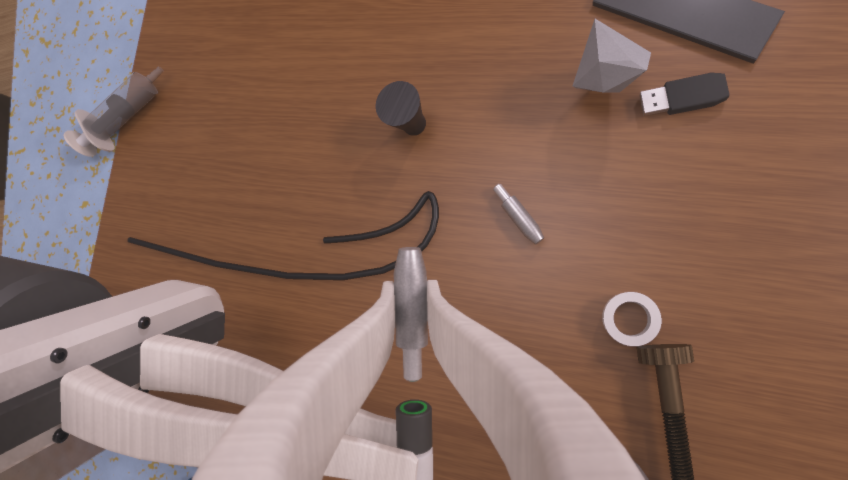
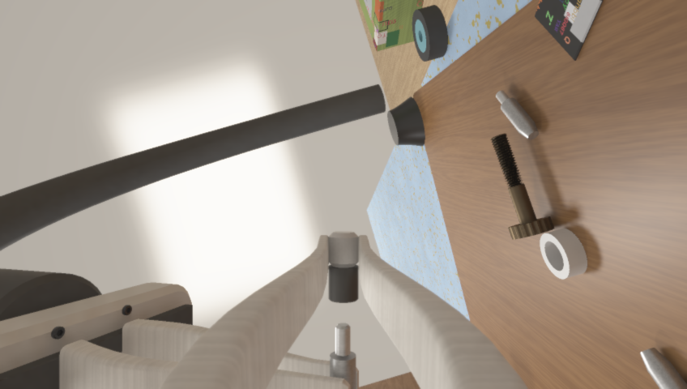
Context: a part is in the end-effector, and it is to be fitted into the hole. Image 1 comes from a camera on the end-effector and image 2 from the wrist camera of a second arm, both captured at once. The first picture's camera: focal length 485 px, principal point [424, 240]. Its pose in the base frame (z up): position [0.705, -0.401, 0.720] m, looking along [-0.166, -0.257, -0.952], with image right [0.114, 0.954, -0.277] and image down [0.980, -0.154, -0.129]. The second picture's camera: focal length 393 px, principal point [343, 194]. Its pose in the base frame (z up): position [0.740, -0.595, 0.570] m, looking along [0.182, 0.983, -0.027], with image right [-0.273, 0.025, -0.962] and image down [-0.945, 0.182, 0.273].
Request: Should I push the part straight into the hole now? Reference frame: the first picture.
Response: Yes. It's lined up and straight, so slide it straight in.
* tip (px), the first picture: [412, 379]
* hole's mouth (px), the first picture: [413, 407]
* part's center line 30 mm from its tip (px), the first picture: [410, 280]
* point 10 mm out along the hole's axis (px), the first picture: [412, 375]
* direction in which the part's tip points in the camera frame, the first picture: [0.02, 0.99, 0.15]
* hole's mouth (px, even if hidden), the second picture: [343, 299]
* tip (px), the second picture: [342, 324]
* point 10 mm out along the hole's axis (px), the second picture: [343, 327]
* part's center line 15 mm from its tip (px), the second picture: [342, 366]
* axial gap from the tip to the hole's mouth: 9 mm
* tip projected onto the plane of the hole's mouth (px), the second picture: [342, 299]
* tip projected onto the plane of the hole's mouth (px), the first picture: [413, 407]
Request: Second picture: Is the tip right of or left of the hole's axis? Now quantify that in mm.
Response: 0 mm
